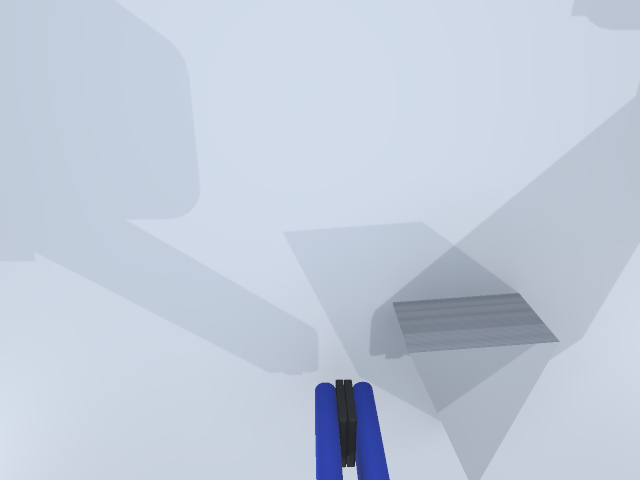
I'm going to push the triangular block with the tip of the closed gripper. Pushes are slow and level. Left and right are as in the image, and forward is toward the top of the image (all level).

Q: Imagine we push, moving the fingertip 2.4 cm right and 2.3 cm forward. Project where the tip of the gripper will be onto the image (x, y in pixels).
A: (429, 336)

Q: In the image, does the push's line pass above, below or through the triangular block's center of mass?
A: Above it

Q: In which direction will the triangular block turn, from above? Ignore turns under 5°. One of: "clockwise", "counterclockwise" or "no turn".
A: clockwise
